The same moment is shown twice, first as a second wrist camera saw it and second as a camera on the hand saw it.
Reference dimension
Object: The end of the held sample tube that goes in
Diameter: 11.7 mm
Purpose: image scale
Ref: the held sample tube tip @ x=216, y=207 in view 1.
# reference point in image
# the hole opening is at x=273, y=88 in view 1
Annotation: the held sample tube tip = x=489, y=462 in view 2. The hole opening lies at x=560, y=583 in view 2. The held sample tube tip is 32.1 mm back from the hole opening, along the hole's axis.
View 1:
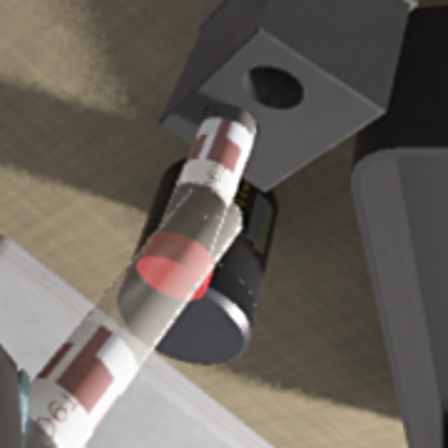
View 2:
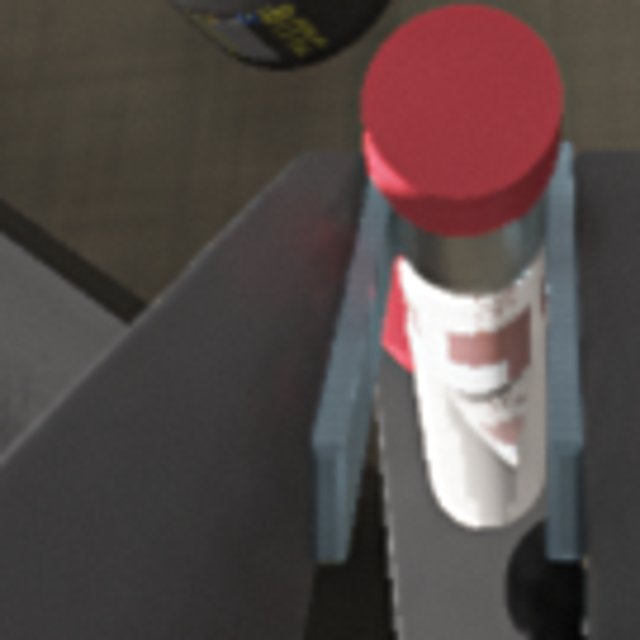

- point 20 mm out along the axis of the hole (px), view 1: x=247, y=159
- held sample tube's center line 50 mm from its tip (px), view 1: x=59, y=409
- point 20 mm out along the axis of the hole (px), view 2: x=512, y=533
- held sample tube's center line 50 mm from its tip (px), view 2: x=473, y=252
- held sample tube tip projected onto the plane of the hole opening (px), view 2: x=569, y=549
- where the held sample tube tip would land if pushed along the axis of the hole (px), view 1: x=259, y=90
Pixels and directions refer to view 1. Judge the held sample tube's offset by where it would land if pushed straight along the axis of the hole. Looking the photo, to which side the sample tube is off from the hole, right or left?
Left
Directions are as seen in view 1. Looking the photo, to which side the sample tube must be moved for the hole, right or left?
Right
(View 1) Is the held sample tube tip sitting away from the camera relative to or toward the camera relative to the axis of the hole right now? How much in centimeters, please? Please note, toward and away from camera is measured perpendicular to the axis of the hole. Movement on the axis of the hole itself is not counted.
away, 0.21 cm
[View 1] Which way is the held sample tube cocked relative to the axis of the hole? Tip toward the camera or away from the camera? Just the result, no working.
away
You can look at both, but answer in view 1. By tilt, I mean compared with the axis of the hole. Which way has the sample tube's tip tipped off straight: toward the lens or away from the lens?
Away from the lens, by 7°.
